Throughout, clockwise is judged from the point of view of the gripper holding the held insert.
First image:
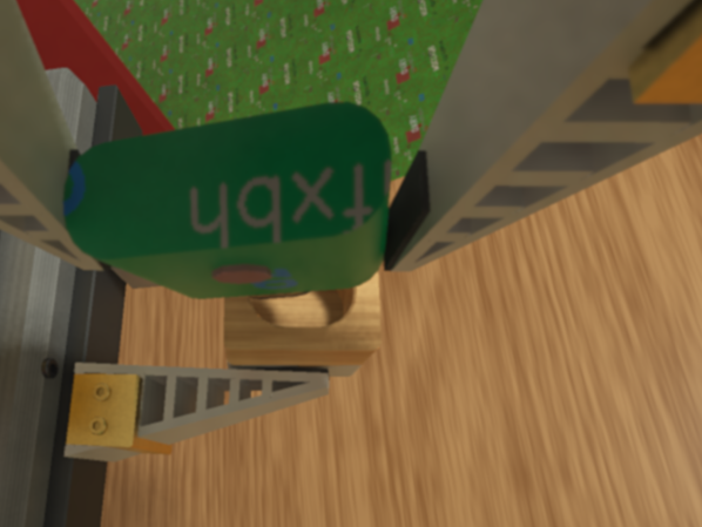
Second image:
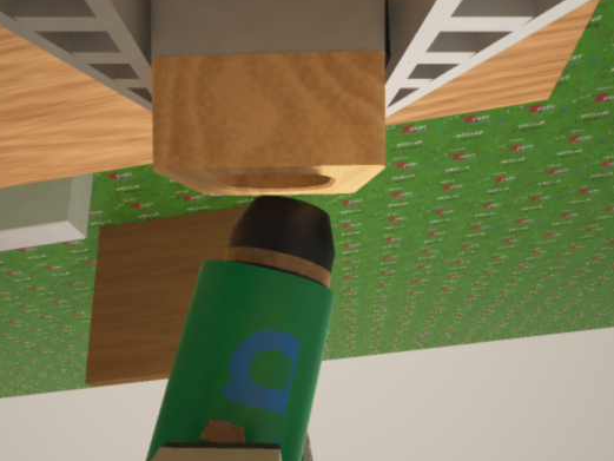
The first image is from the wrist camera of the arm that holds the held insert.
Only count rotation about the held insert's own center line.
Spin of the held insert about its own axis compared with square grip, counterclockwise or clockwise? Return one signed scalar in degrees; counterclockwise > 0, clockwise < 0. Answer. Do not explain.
2
